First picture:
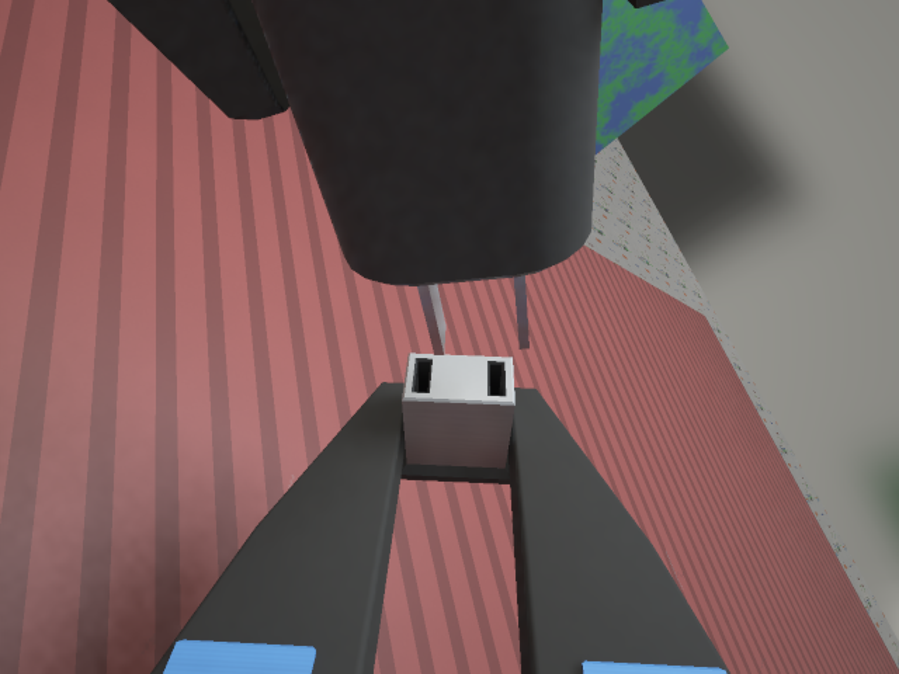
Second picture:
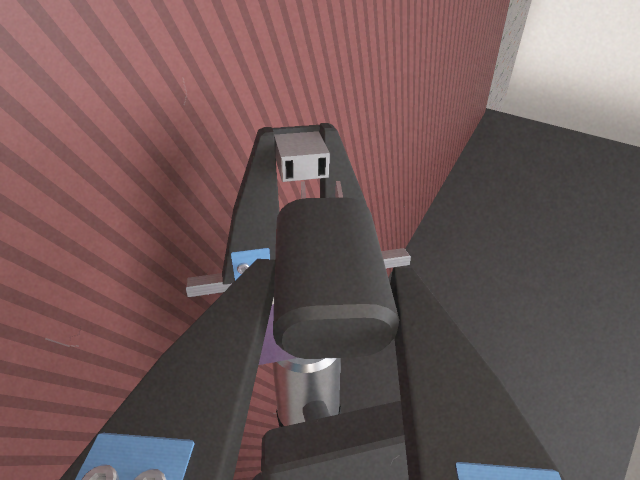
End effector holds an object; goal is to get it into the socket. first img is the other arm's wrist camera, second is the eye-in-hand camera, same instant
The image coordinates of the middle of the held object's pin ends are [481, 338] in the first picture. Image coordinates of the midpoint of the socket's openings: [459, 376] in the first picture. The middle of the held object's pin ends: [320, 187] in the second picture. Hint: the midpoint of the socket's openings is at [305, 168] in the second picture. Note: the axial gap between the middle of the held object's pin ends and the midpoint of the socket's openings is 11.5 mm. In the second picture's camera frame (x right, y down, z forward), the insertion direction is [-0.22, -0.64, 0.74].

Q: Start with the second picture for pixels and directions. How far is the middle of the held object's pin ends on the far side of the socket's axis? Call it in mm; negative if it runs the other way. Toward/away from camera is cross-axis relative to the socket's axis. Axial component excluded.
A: 3.0
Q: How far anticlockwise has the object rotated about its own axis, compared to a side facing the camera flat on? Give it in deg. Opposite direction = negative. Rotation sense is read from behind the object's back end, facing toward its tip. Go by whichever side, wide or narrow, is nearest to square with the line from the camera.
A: -7
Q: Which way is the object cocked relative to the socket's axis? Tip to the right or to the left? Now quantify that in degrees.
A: right, 9°
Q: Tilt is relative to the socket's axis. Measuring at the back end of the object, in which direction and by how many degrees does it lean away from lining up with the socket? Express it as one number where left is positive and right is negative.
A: +9°
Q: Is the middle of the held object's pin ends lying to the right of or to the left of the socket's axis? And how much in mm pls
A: right, 2.3 mm
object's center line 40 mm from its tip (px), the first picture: [440, 66]
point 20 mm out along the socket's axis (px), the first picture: [463, 286]
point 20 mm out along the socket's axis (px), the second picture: [317, 197]
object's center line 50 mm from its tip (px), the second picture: [332, 293]
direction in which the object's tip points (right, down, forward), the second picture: [-0.06, -0.67, 0.74]
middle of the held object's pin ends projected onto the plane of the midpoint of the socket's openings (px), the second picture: [313, 172]
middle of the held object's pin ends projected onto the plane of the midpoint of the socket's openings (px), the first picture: [477, 386]
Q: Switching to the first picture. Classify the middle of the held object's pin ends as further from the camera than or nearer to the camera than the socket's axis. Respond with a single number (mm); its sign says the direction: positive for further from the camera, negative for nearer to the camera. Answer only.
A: -2.0
